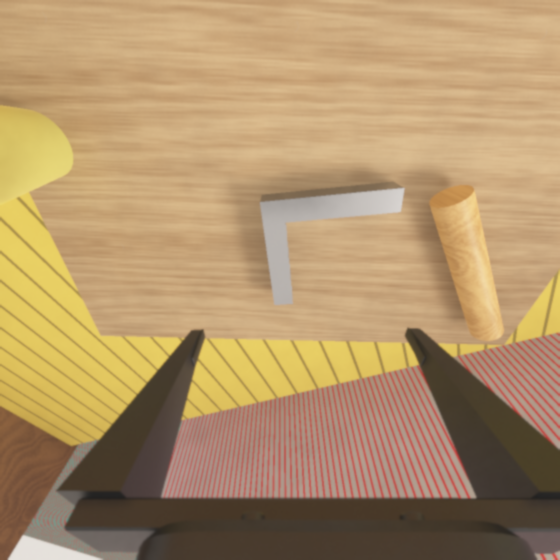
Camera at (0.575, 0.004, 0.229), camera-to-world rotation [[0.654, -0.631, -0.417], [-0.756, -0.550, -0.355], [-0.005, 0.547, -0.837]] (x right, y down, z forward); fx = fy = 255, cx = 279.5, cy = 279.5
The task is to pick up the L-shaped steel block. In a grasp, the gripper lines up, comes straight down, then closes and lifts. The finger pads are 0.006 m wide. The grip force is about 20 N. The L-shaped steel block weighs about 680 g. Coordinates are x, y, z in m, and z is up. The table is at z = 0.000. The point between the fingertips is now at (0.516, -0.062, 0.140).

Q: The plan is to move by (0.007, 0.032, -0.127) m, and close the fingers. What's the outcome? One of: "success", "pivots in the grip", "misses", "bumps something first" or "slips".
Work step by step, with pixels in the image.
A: Open fingertips: (214, 201) and (328, 200)
Their height above the table: 0.013 m
Way in: a finger hits the L-shaped steel block at (331, 200).
Answer: bumps something first

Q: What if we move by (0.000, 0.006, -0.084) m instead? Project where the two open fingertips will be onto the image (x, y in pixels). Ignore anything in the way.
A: (226, 248) and (355, 247)

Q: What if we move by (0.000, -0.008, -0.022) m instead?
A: (227, 311) and (397, 310)

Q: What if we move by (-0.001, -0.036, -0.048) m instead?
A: (266, 307) and (406, 306)

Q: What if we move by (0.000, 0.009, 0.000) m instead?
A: (187, 323) and (393, 321)

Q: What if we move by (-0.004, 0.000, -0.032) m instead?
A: (215, 297) and (378, 295)

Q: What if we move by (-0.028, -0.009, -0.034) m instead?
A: (206, 325) and (354, 323)

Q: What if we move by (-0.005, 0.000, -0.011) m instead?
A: (205, 322) and (389, 320)
